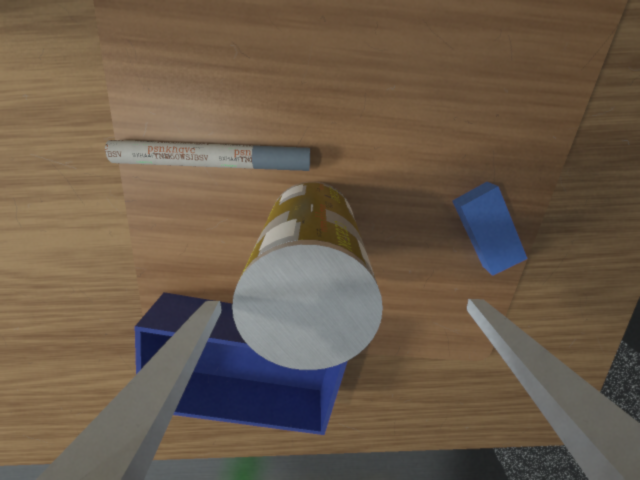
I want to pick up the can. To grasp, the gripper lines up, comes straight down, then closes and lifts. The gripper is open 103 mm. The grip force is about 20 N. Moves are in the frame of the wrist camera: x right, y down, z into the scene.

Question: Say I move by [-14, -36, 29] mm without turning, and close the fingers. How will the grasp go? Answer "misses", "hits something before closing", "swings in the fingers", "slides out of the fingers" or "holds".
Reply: slides out of the fingers
